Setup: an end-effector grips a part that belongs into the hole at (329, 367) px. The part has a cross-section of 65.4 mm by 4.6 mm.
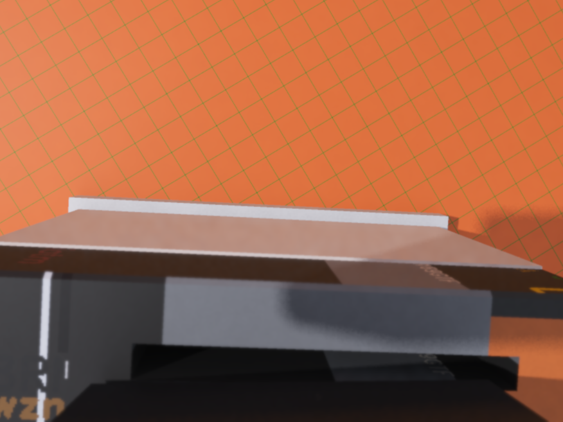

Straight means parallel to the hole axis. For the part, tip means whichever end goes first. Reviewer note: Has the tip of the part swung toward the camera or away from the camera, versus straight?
The tip has swung 8° away from the camera.
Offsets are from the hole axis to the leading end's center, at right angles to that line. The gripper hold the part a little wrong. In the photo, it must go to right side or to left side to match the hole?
Right side
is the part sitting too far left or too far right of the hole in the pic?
too far left
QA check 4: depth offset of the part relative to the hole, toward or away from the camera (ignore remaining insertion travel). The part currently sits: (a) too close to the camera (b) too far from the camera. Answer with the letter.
b
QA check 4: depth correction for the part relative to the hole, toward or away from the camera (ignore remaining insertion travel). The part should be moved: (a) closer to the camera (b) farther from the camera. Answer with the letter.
a
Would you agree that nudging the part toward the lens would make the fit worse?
No
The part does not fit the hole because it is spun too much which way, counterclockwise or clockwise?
counterclockwise
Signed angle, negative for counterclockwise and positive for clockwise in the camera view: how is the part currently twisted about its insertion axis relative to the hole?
-3°
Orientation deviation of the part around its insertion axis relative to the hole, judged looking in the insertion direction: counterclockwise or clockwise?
counterclockwise
